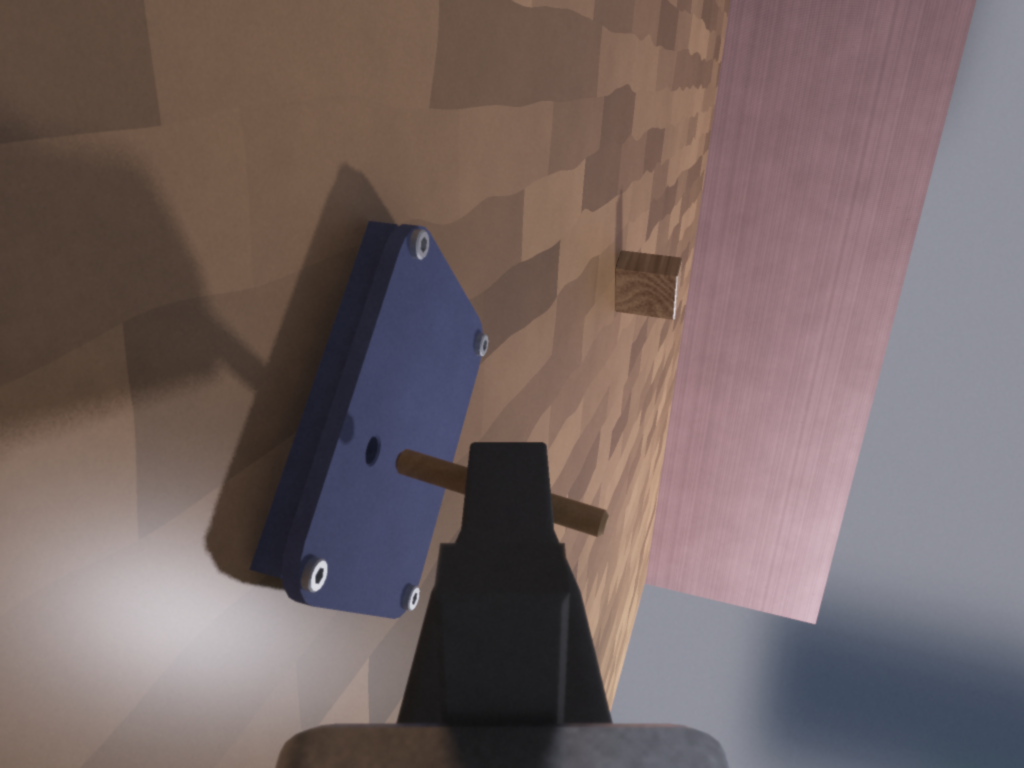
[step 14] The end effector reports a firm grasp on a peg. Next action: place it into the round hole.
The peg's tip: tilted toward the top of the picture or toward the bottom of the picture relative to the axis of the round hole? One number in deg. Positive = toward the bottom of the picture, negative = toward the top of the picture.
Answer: -5.0

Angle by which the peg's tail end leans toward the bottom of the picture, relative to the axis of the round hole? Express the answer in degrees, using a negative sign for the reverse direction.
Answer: 5.0

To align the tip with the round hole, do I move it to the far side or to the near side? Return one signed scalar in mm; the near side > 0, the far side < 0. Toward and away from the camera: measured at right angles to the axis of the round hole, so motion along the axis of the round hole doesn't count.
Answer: -2

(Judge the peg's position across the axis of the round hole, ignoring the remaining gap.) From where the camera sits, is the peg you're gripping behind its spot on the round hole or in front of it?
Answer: In front
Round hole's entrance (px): [373, 450]
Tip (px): [399, 460]
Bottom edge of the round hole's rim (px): [370, 464]
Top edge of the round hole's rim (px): [376, 436]
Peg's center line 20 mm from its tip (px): [494, 489]
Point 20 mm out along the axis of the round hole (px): [467, 470]
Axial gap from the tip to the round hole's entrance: 7 mm
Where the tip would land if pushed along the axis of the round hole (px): [367, 453]
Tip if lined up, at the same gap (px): [404, 457]
